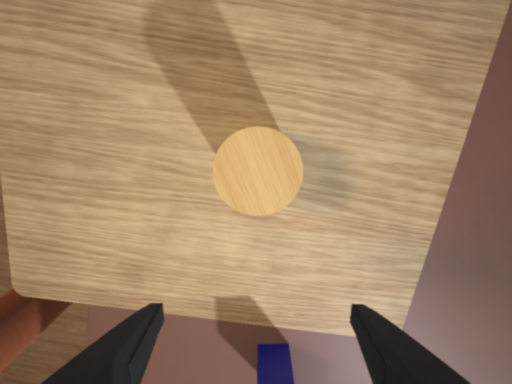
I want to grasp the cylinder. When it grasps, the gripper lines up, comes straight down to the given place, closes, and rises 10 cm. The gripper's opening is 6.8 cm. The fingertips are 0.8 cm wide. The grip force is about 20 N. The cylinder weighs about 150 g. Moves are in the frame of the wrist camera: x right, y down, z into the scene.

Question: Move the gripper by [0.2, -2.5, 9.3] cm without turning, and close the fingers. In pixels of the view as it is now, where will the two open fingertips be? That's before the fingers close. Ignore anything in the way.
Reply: [212, 218] and [306, 218]

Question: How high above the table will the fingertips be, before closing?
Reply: 8.1 cm

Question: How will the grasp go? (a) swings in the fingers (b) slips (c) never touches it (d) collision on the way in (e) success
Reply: c

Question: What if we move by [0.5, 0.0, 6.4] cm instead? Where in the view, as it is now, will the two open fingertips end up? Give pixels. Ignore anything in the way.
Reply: [210, 263] and [321, 263]

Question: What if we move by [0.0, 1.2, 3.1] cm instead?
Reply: [186, 306] and [327, 306]

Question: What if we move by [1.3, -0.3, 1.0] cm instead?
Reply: [204, 291] and [372, 292]

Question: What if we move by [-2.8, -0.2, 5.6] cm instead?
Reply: [148, 263] and [266, 264]
